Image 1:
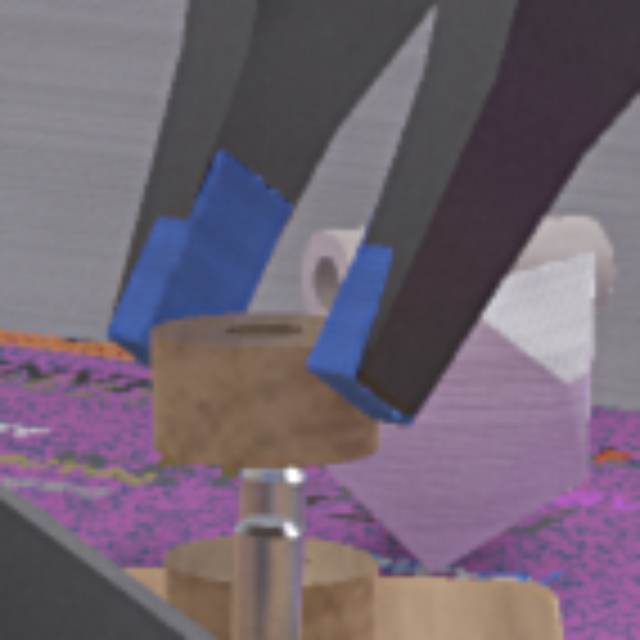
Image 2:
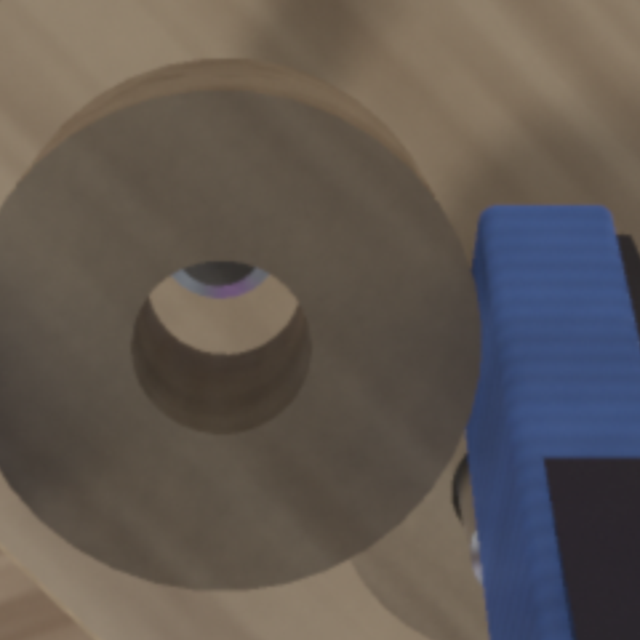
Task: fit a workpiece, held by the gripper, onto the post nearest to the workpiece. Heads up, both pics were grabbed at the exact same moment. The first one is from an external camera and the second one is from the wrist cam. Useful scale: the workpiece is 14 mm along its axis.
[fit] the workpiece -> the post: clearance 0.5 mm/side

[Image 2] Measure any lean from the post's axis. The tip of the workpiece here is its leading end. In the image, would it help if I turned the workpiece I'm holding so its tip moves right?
Yes
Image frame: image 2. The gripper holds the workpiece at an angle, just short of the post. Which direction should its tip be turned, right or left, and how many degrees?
Right, 3 degrees
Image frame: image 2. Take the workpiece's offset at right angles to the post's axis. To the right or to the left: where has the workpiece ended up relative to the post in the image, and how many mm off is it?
To the right, 1.0 mm
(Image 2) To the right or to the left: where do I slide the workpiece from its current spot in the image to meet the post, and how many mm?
To the left, 1.0 mm
